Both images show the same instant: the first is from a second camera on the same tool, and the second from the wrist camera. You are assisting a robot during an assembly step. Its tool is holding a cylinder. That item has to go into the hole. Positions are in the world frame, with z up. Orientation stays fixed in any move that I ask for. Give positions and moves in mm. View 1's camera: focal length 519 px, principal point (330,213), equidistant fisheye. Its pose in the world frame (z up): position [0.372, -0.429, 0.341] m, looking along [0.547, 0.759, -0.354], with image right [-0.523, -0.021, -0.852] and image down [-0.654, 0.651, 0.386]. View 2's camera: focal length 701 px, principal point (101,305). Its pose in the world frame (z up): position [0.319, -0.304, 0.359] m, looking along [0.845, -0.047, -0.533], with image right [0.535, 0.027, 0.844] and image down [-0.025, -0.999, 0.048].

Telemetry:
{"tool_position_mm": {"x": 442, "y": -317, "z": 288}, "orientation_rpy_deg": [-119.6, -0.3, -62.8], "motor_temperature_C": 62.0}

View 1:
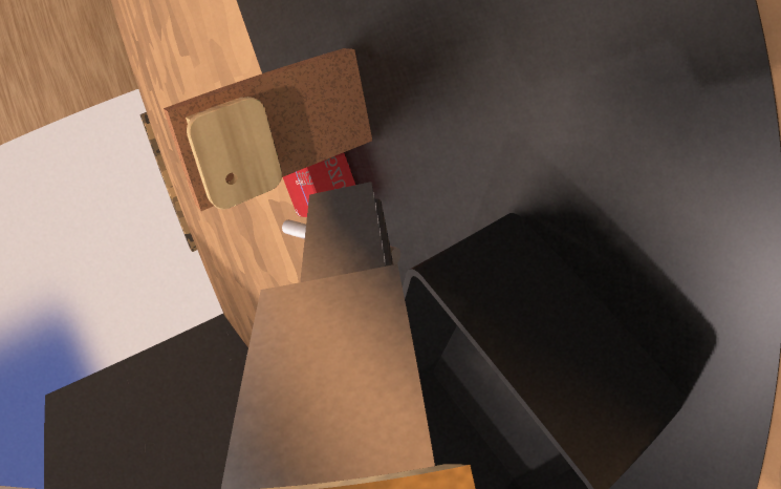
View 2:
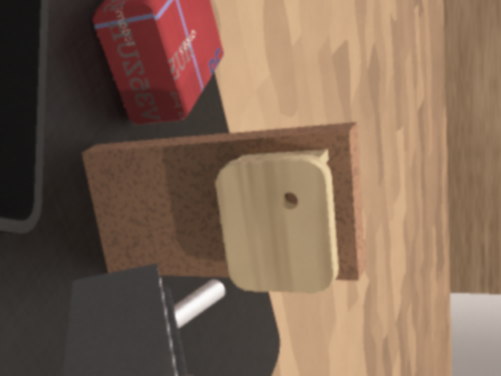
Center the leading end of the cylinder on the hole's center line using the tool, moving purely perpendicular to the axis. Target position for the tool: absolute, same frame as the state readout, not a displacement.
{"x": 442, "y": -317, "z": 287}
